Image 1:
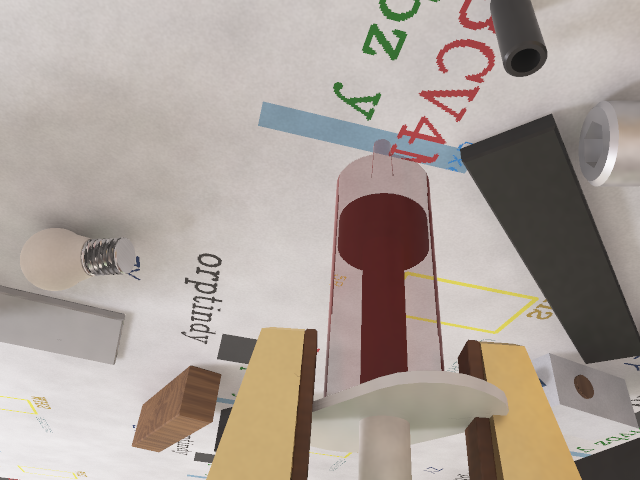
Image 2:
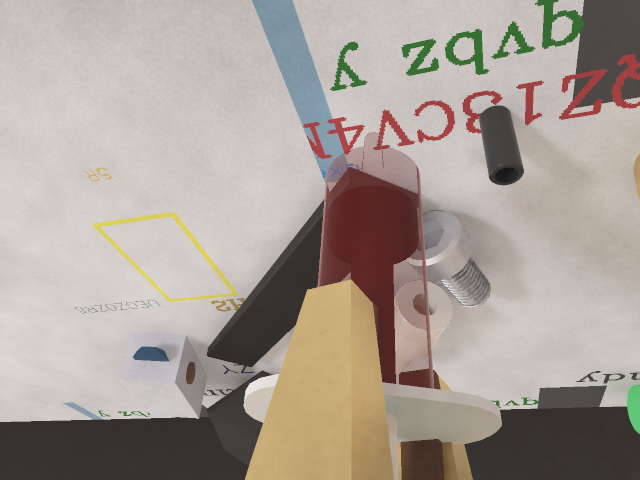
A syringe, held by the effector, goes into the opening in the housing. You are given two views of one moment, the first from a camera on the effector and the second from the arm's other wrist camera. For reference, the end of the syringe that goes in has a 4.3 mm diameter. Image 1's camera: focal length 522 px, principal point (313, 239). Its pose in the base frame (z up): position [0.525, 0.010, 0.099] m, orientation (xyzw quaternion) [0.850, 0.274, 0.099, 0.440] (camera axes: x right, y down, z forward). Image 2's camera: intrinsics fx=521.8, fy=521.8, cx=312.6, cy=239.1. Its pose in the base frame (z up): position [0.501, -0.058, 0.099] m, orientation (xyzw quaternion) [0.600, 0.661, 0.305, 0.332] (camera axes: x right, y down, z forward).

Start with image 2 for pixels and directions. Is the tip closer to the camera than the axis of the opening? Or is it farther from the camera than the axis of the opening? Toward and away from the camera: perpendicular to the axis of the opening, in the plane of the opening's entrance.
closer

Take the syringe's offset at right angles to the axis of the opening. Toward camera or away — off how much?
16.2 mm toward the camera.
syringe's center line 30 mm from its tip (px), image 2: (372, 259)
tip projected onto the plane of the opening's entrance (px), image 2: (372, 137)
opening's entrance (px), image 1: (525, 60)
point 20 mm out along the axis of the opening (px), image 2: (521, 251)
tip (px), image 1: (382, 145)
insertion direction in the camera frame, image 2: [0.07, -0.80, 0.59]
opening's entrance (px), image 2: (506, 175)
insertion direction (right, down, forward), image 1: [0.07, -0.80, 0.59]
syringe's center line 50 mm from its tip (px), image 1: (384, 377)
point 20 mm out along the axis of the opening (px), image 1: (548, 140)
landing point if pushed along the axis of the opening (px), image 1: (382, 144)
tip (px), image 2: (372, 138)
